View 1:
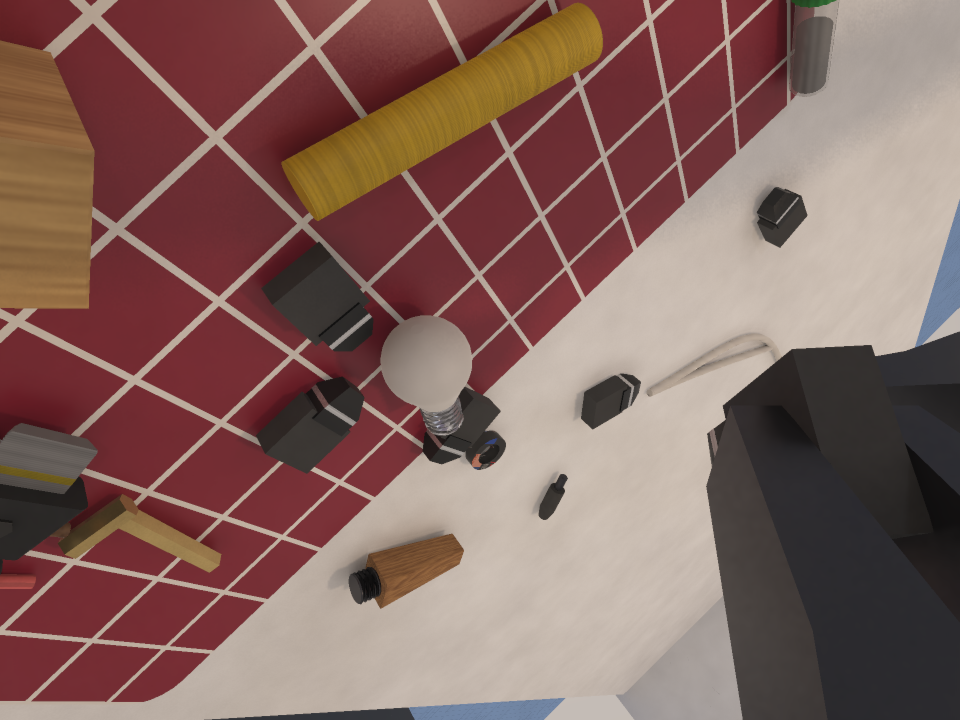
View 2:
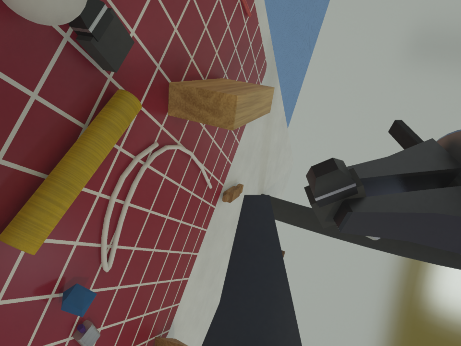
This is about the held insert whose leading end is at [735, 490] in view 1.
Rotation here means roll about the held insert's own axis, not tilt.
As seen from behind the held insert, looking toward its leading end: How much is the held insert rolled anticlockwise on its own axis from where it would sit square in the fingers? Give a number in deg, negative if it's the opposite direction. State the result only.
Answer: 3
